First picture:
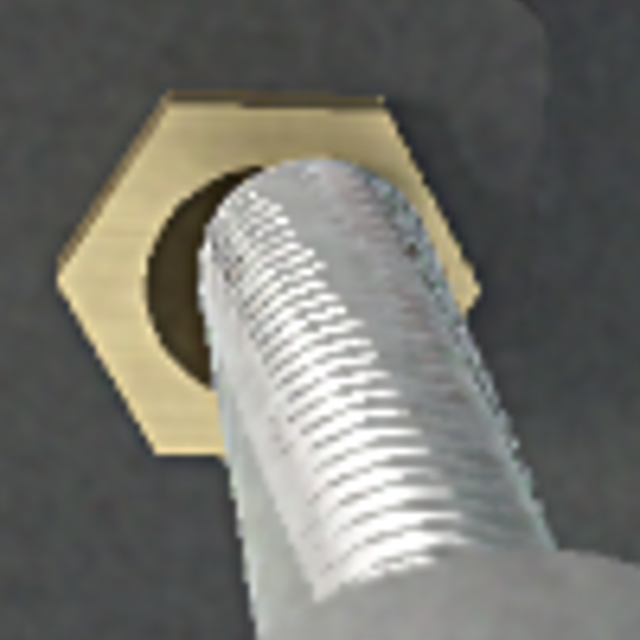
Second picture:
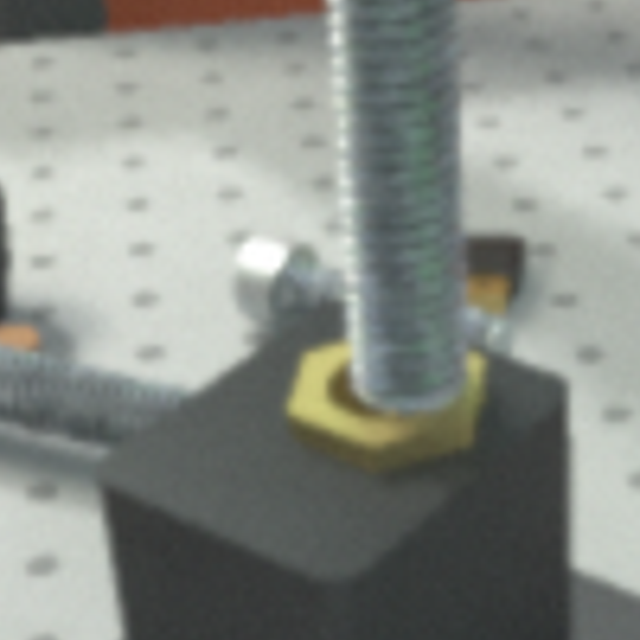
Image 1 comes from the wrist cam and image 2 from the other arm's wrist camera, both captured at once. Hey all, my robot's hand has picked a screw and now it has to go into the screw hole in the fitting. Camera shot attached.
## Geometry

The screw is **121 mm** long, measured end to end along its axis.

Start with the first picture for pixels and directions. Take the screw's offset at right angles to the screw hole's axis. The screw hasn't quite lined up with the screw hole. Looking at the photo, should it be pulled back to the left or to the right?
It should be pulled back to the left.

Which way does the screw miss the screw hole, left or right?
right

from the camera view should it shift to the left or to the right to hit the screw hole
to the left

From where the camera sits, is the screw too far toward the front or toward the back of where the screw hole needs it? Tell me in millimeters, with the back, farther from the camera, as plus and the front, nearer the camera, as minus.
-1 mm
